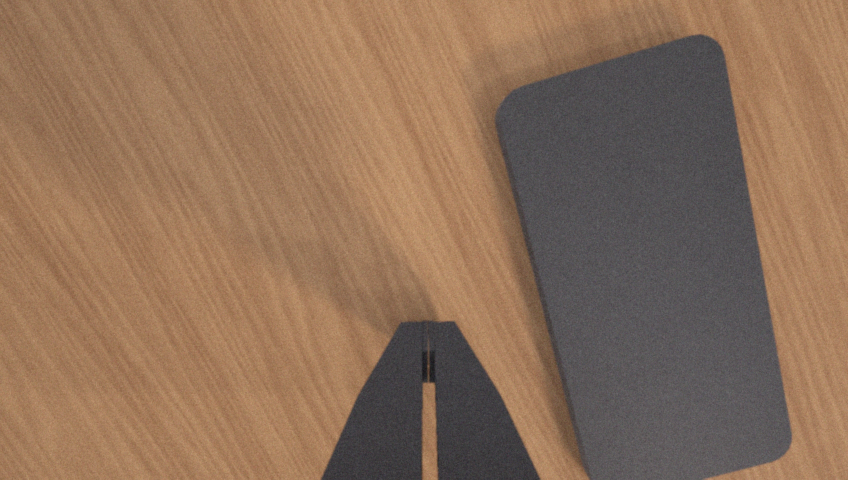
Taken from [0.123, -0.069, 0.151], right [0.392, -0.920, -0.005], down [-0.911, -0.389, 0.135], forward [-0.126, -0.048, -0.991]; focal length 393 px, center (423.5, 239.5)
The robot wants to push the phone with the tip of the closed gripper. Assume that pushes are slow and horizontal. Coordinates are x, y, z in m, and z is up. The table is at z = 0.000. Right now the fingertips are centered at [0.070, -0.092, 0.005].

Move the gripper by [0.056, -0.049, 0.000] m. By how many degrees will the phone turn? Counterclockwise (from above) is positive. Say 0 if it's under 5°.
-14
